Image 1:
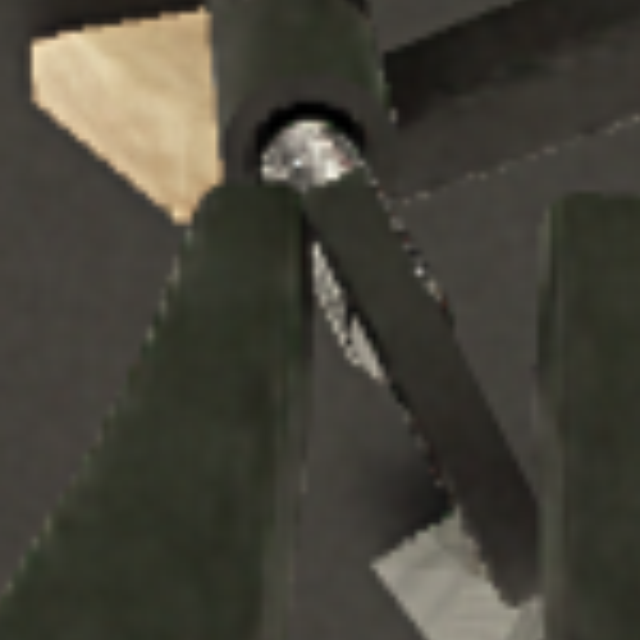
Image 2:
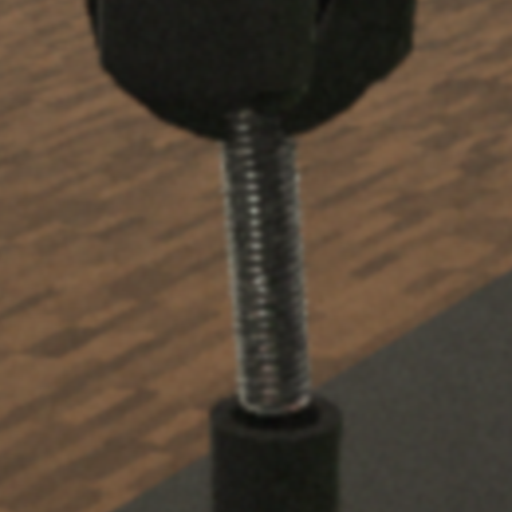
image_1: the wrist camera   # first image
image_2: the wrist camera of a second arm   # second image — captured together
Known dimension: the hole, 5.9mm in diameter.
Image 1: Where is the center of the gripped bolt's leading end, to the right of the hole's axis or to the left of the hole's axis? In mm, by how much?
0.2 mm left
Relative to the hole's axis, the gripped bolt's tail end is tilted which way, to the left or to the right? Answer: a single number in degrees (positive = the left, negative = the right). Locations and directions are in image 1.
-8
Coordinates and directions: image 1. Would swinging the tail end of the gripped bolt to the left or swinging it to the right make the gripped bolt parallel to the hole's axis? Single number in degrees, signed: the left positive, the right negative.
+8
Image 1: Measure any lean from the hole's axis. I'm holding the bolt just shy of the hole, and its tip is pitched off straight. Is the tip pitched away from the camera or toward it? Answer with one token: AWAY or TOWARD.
TOWARD
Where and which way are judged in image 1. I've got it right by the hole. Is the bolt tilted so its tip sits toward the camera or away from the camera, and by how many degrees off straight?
Tip toward the camera, 2°
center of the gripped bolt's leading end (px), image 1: [307, 166]
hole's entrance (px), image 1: [310, 158]
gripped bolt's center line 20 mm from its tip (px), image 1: [390, 314]
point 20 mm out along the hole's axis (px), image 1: [332, 300]
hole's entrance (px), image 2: [275, 413]
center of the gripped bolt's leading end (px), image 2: [275, 398]
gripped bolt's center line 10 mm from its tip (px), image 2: [266, 262]
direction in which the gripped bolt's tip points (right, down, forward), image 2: [0.07, 0.84, 0.54]
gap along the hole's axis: 1.0 mm
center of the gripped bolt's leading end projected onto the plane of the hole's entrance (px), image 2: [275, 412]
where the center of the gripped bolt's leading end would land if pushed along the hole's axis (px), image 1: [306, 160]
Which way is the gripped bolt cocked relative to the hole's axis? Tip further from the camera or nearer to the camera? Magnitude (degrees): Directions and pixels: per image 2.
7° further
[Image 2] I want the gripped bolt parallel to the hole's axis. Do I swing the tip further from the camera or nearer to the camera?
nearer
